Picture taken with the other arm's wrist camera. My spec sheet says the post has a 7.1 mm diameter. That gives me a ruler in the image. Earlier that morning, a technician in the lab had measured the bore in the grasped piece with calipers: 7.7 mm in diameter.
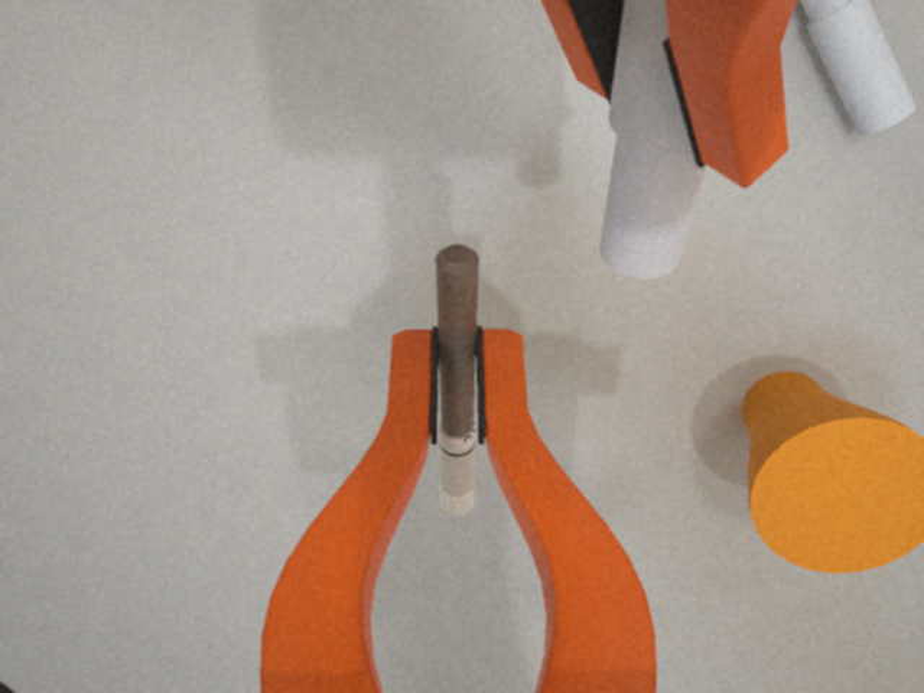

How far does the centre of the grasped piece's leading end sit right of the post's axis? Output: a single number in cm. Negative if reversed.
2.84
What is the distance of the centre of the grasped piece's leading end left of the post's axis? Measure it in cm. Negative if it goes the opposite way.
-2.84
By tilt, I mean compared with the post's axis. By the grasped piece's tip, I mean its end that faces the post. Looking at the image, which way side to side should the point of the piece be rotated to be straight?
Left
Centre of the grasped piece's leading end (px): (639, 252)
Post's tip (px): (457, 253)
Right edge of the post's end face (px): (471, 255)
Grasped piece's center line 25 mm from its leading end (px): (671, 103)
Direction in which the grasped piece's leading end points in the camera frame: [0.04, 0.65, 0.76]
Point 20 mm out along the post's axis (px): (457, 143)
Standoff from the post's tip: 0.23 cm
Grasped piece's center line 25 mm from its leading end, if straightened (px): (680, 103)
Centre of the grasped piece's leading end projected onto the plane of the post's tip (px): (636, 263)
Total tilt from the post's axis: 3°
